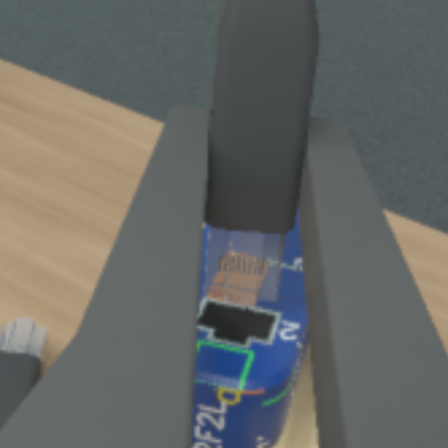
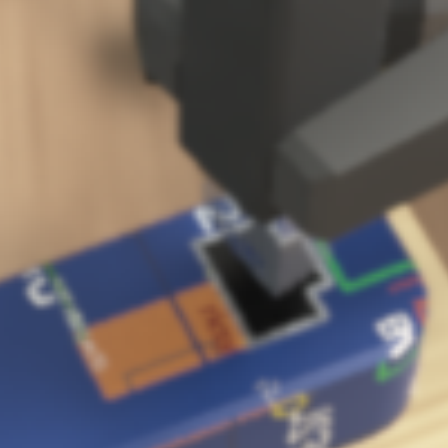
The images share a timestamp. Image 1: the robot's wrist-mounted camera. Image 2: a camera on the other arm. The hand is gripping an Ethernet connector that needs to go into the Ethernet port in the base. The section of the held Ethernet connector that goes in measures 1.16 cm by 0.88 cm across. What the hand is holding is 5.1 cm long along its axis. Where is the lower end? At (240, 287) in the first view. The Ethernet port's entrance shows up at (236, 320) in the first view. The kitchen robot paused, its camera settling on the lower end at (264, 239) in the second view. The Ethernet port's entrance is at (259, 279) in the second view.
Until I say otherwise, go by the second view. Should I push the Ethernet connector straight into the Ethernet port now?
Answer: Not yet. Twist the Ethernet connector 13° clockwise, as seen from its tail end. Then slide it straight in.
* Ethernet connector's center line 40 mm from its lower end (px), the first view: (264, 57)
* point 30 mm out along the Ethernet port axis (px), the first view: (253, 162)
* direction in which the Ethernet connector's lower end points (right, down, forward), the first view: [-0.08, 0.88, 0.46]
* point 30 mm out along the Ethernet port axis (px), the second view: (274, 97)
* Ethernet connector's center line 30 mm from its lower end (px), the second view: (280, 48)
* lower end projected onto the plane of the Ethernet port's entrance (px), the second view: (261, 279)
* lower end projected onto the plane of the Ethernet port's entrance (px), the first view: (236, 321)
